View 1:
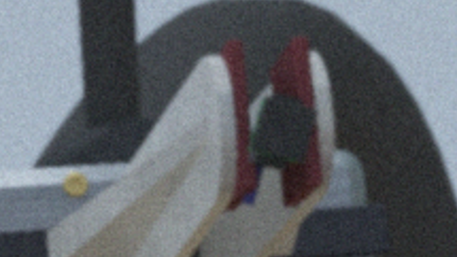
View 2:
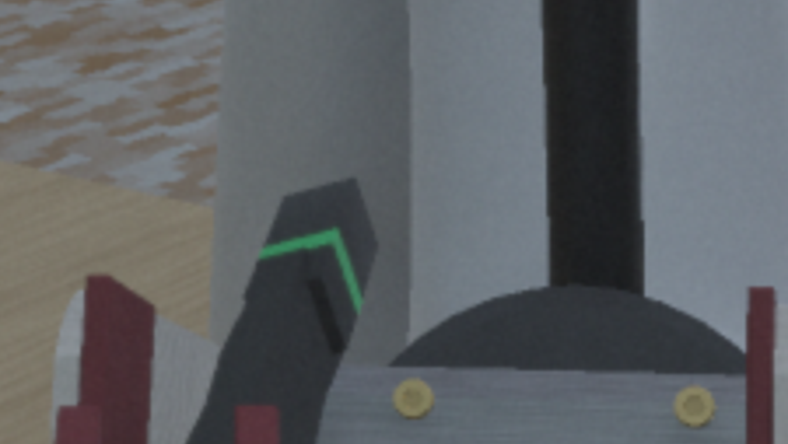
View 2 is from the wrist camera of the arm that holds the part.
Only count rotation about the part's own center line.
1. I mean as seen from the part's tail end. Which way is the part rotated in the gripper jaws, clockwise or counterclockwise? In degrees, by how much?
19 degrees counterclockwise
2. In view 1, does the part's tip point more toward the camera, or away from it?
Toward
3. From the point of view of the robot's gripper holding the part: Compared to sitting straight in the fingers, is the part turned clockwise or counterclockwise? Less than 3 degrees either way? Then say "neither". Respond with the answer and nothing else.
Counterclockwise
